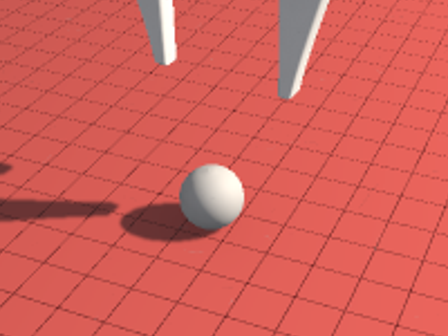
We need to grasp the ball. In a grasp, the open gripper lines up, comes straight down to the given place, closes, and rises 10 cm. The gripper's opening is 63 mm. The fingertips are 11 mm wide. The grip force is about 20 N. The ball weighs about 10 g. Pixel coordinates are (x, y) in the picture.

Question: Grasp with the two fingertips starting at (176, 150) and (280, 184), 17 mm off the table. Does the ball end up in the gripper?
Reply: No
